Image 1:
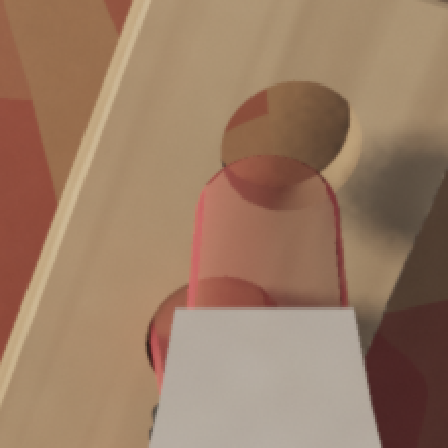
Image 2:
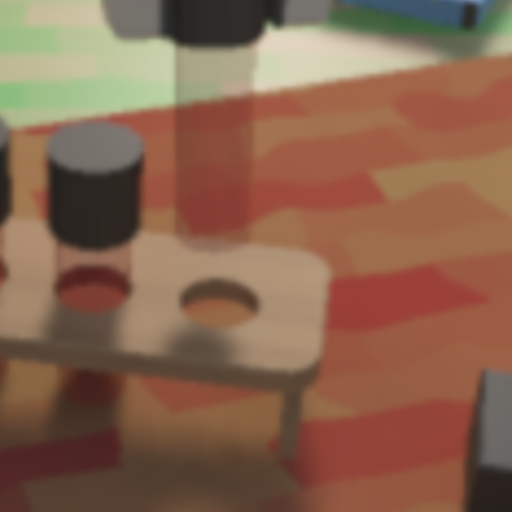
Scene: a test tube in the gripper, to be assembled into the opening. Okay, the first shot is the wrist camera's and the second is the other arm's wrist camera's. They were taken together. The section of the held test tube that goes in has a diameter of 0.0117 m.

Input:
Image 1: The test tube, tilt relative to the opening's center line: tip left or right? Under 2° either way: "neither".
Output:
right
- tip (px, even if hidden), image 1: (267, 212)
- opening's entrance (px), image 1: (292, 146)
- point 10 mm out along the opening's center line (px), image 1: (317, 205)
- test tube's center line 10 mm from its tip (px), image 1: (268, 284)
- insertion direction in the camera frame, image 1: [-0.18, -0.30, 0.94]
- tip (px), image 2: (213, 238)
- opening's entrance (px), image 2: (219, 302)
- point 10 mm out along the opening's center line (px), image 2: (223, 250)
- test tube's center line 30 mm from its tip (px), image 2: (214, 51)
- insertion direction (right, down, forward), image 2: [-0.02, 0.79, 0.61]
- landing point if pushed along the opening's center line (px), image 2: (210, 287)
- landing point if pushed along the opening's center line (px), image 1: (247, 155)
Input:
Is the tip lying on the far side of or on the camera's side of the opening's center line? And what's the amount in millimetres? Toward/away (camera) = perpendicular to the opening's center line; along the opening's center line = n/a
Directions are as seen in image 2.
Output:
far side, 4 mm
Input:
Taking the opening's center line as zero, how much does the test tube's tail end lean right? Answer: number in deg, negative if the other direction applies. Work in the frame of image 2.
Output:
-4
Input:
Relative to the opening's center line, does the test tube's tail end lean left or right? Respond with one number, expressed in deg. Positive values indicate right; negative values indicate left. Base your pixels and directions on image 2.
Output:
-4
